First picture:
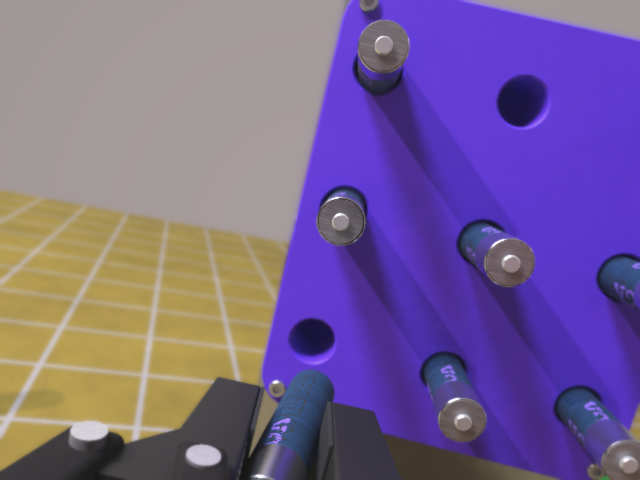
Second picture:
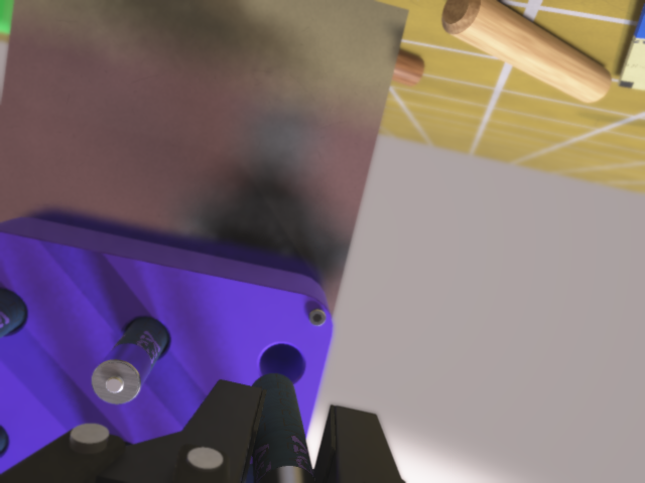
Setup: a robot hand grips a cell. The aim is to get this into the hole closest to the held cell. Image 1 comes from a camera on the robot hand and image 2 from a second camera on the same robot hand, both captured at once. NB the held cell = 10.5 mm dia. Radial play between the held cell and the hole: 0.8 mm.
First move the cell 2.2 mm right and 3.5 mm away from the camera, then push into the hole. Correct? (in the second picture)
No. Swing the cell's tail end 5° left, pivoting on its tip. Then make that move, and slide it straight in.
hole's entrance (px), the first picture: (312, 341)
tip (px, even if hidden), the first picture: (312, 391)
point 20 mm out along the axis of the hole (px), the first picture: (304, 369)
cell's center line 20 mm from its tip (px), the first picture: (294, 432)
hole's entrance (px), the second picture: (281, 365)
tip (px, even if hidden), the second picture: (272, 393)
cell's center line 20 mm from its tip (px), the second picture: (279, 444)
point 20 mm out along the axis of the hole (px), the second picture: (281, 400)
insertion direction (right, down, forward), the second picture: [-0.08, -0.19, 0.98]
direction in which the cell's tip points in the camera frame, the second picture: [-0.16, -0.21, 0.97]
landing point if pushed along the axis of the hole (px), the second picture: (273, 352)
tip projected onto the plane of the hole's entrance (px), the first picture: (319, 353)

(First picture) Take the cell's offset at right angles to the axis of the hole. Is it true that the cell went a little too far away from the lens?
Yes
